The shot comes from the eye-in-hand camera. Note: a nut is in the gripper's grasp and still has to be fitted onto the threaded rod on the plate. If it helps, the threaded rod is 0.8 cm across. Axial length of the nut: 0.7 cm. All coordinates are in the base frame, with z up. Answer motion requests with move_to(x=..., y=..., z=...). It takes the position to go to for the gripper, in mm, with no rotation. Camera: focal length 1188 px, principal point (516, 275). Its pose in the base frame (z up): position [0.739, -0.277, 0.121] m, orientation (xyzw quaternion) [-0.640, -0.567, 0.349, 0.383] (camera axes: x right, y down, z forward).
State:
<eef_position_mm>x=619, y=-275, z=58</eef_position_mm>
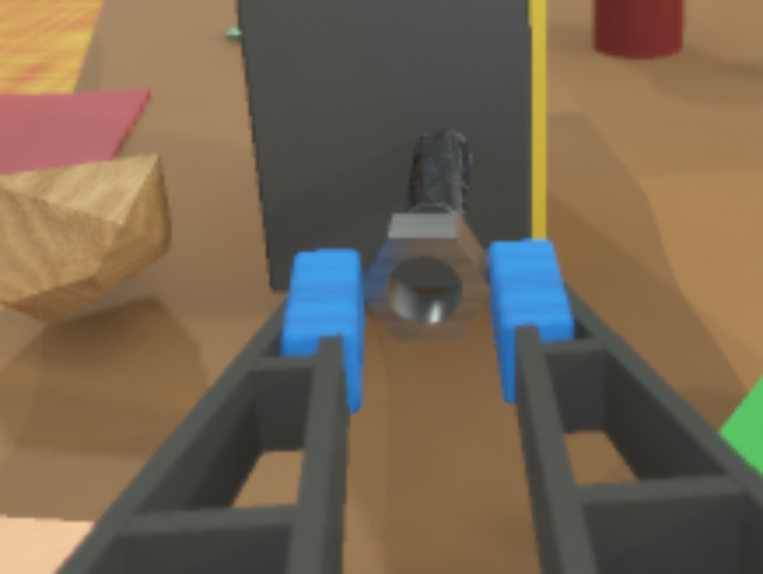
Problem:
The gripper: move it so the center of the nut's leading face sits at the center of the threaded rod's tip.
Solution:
move_to(x=611, y=-274, z=58)

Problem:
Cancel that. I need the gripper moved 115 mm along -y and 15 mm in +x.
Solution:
move_to(x=634, y=-390, z=58)
